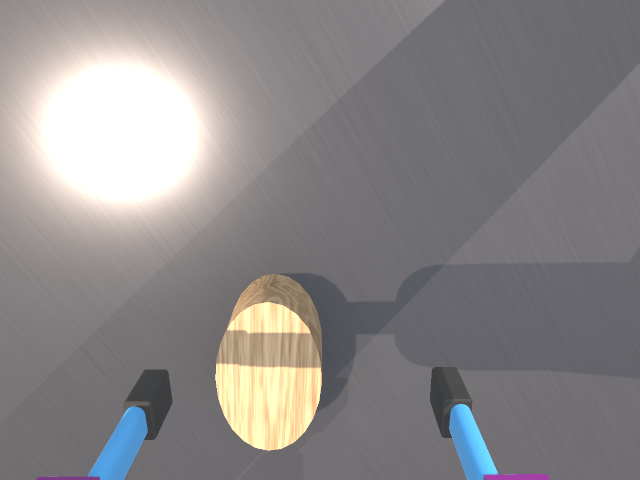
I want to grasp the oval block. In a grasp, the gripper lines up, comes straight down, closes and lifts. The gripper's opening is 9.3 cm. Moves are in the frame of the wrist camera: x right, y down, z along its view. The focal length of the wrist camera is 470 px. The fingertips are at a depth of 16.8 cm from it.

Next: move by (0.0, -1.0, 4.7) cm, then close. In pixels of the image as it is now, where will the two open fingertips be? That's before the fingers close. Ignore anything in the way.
(203, 332) and (406, 330)

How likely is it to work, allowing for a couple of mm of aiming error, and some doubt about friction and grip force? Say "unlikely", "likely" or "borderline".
likely

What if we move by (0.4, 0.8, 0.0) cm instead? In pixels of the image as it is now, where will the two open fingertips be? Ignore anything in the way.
(183, 407) and (442, 406)

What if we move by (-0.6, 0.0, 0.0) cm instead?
(155, 386) and (414, 384)

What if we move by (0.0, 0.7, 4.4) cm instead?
(201, 372) and (407, 370)

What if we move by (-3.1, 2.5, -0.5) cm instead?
(77, 461) and (344, 459)
